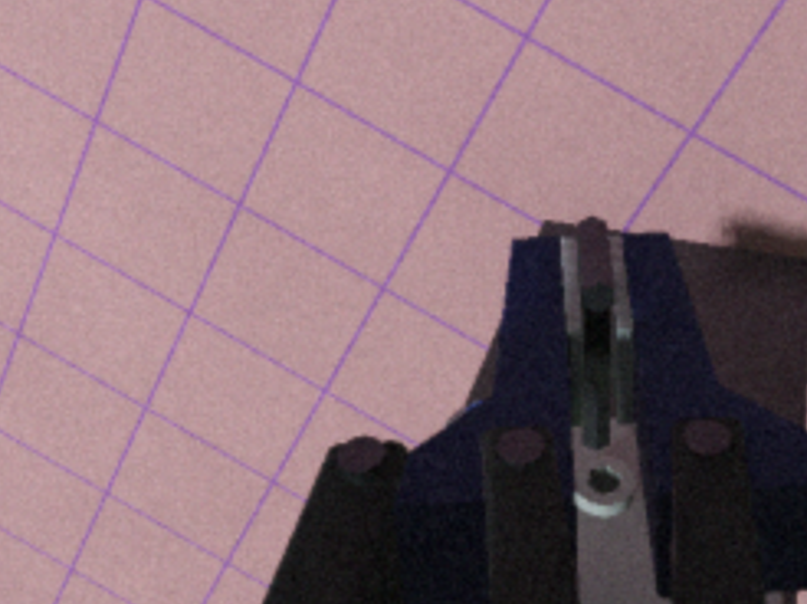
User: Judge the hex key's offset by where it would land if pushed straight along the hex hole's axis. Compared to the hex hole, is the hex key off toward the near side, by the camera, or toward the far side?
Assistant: Toward the near side, 5 mm.

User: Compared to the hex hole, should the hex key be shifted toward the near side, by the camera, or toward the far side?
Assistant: Toward the far side, 5 mm.

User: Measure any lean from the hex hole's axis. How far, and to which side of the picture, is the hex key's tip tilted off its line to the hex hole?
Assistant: 2° to the right

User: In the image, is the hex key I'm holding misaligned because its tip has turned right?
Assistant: Yes

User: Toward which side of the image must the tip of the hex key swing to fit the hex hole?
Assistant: Left

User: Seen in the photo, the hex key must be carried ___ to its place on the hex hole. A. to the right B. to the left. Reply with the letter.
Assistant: A

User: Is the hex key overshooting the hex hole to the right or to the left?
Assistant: left

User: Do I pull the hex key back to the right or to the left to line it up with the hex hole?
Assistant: right
